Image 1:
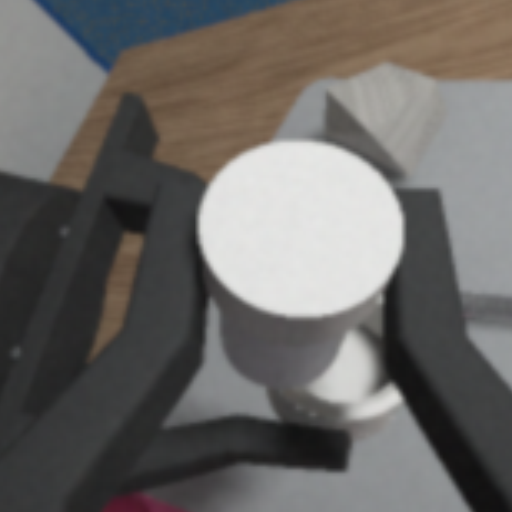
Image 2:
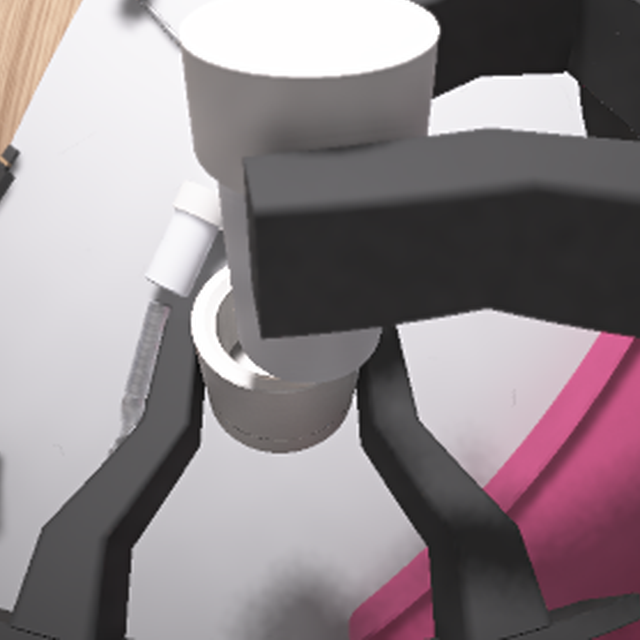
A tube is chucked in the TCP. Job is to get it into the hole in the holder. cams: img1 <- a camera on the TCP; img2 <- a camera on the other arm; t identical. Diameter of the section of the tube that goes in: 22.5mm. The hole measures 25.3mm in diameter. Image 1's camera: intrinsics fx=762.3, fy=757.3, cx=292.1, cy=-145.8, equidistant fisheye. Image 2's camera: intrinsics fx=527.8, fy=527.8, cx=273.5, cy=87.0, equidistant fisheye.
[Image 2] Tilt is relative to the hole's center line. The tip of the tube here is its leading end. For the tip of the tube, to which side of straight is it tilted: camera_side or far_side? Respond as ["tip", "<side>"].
["tip", "camera_side"]
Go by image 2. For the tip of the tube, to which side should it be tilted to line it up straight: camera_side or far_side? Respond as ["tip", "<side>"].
["tip", "far_side"]
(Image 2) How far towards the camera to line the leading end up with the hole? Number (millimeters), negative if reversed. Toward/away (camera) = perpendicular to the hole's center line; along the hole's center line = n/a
-12.0
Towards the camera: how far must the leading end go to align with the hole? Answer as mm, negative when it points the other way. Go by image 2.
-12.0
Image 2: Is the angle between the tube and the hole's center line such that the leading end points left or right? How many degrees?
1 degree right
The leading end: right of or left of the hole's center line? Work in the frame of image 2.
Right
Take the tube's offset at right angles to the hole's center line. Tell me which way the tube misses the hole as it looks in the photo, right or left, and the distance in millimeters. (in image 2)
Right, 5.1 millimeters
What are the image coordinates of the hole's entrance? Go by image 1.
(345, 343)
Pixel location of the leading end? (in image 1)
(281, 335)
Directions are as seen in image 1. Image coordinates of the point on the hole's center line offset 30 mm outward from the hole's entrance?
(356, 295)
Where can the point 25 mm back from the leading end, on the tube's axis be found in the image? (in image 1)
(289, 290)
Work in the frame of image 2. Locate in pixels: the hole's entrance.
(279, 315)
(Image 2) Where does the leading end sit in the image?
(309, 327)
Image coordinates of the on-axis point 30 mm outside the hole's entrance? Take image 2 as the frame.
(277, 202)
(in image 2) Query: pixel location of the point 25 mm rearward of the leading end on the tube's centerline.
(309, 209)
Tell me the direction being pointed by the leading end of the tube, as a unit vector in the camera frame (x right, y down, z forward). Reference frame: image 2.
[0.04, 0.89, 0.45]
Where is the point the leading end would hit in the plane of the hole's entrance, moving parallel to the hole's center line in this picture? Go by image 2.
(306, 368)
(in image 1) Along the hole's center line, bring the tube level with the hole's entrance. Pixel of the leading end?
(281, 354)
